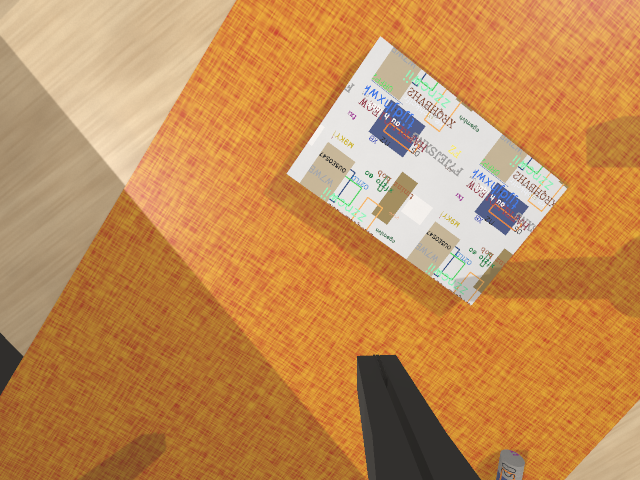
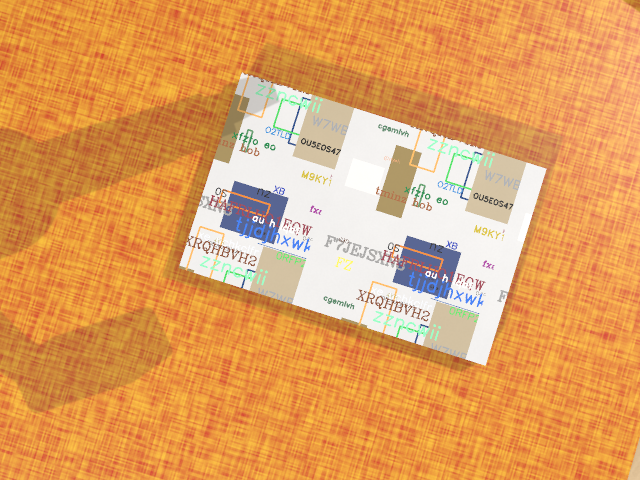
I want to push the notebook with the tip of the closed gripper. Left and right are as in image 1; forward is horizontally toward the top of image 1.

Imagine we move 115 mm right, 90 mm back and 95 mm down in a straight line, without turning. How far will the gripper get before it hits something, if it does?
All the way
